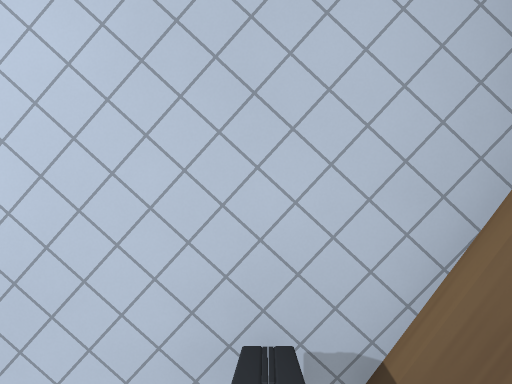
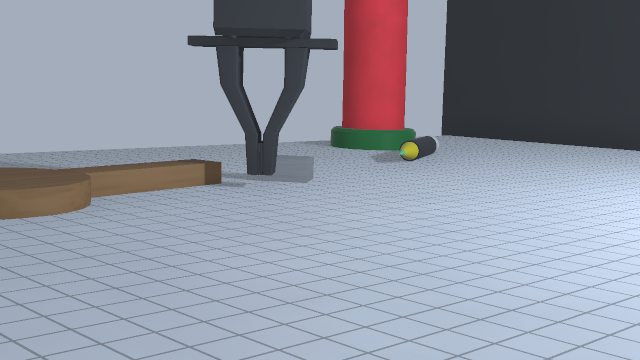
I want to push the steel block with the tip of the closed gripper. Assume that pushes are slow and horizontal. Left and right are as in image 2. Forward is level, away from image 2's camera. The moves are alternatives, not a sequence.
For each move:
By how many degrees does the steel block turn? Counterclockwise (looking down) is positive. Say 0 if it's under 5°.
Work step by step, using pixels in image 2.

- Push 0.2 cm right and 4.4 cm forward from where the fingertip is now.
Center of mass: (286, 168)
Path: (261, 173) to (269, 166)
Looking along the push, its line passes 1.2 cm left of the center of mass.
Pushing on the left turns it clockwise.
Answer: -34

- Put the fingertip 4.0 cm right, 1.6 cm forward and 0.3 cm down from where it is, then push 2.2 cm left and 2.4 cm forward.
Center of mass: (286, 168)
Path: (323, 176) to (291, 171)
The line of the push goes through the center of mass.
That leaves almost no lever to turn it.
Answer: 0
